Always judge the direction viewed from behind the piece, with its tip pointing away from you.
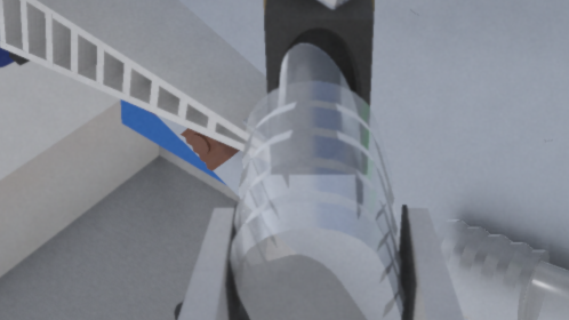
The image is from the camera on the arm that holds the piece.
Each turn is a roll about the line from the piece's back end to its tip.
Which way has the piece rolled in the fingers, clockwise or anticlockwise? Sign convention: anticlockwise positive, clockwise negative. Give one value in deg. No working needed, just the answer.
15
